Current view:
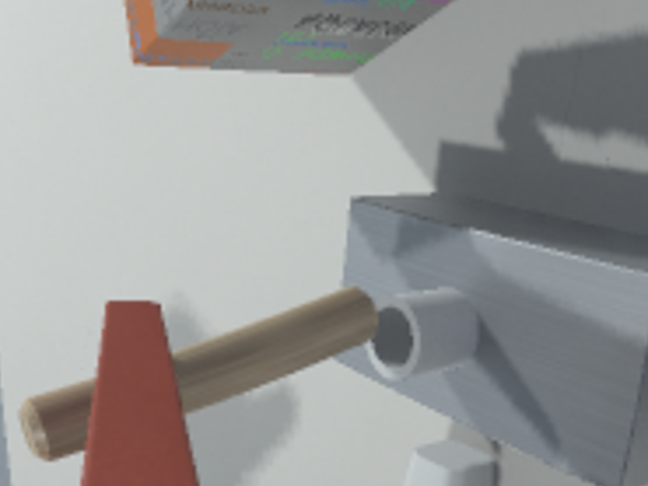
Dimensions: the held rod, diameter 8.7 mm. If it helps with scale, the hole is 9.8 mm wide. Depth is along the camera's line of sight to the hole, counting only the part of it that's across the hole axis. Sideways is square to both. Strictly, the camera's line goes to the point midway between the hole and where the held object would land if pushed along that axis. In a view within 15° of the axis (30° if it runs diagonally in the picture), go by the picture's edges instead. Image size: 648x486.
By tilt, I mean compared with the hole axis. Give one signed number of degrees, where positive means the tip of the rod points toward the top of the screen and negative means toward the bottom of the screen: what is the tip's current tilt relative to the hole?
13
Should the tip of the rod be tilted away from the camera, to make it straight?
Yes
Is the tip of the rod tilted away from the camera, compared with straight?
No
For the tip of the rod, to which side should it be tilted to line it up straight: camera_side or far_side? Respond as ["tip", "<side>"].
["tip", "far_side"]
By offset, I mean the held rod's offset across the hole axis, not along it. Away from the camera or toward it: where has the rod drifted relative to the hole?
Toward it
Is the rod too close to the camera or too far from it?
Too close
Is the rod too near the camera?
Yes
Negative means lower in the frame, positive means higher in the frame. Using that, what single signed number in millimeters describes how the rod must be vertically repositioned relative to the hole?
-4.6 mm
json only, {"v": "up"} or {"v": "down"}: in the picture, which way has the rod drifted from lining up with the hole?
{"v": "up"}
